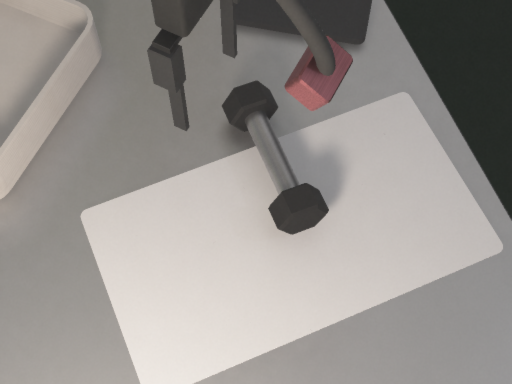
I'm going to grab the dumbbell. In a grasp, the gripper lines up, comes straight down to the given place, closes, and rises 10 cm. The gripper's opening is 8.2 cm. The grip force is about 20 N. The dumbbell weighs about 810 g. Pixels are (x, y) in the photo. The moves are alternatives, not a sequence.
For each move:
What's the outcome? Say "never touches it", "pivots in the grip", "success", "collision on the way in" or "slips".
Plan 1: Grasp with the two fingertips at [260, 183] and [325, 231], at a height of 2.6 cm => pivots in the grip
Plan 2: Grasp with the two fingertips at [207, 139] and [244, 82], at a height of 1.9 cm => slips
